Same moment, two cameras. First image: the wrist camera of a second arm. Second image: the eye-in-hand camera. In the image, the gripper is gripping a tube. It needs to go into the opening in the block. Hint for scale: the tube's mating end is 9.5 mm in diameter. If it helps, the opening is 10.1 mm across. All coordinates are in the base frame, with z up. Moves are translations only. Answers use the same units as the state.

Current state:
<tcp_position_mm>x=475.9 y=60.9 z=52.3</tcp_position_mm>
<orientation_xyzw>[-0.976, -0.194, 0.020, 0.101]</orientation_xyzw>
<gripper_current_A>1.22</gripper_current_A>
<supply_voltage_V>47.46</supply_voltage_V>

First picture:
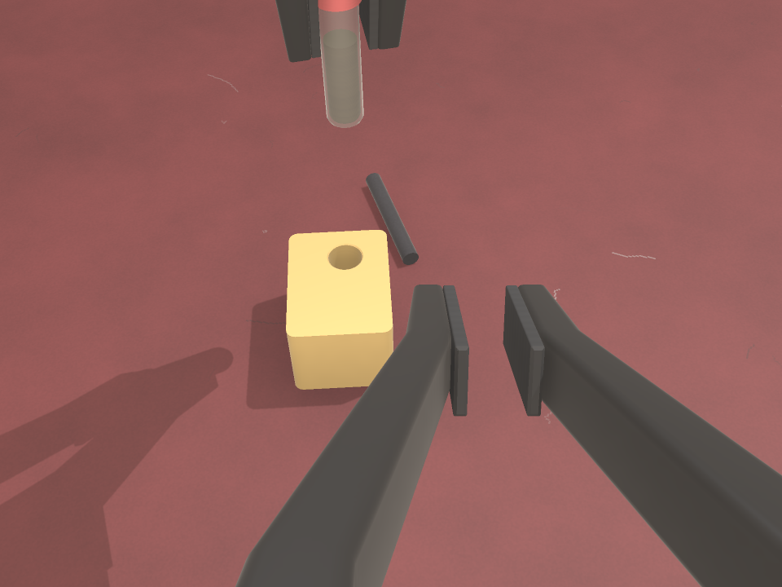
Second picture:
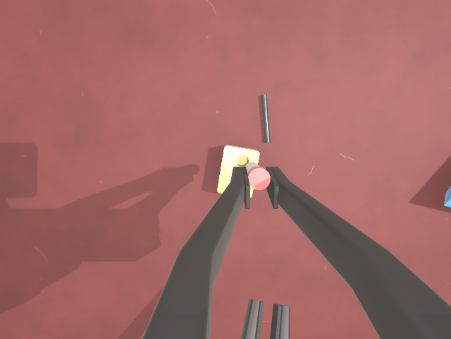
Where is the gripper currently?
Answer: x=475.9 y=60.9 z=52.3
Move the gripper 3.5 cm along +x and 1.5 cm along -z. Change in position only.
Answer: x=35.0 y=0.0 z=-15.0
